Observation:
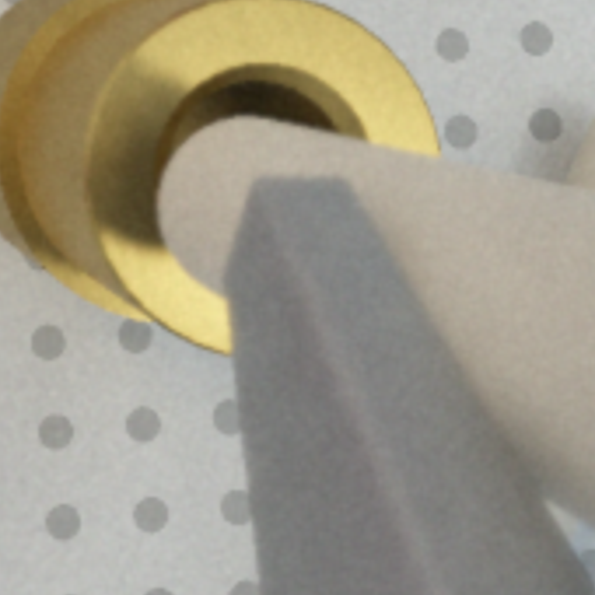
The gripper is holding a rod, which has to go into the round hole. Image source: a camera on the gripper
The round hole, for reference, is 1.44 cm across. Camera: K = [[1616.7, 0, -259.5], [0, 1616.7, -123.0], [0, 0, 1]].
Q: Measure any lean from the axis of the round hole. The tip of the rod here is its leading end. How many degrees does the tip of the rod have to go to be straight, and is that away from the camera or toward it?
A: 2°, toward the camera

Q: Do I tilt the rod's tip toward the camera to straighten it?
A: Yes.

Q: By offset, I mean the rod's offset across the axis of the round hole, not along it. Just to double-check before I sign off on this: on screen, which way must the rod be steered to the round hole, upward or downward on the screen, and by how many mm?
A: Upward, 2.7 mm

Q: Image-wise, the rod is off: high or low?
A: Low

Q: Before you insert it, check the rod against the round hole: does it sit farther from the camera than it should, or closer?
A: Closer
